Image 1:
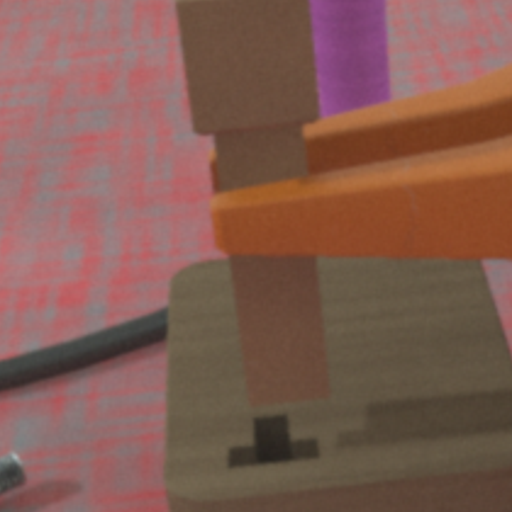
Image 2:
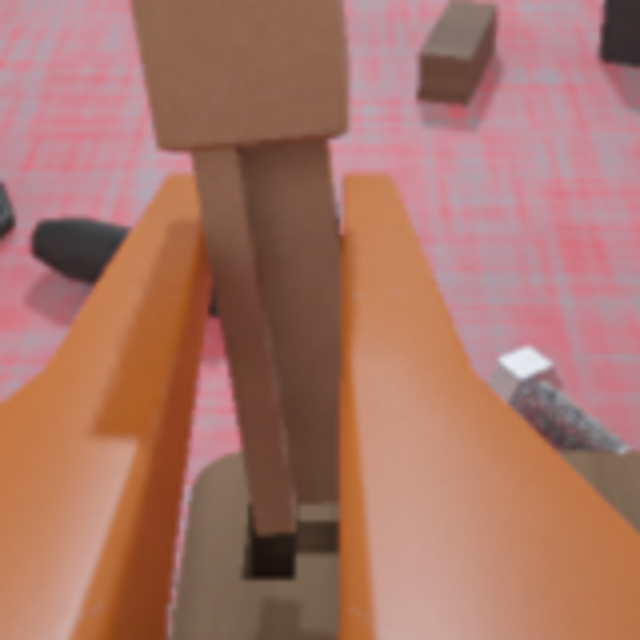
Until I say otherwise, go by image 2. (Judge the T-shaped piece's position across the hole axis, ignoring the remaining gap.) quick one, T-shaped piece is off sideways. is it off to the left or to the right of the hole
to the right

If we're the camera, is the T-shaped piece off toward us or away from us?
toward us

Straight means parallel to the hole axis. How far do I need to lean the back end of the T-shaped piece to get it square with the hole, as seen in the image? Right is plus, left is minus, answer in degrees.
5.8°
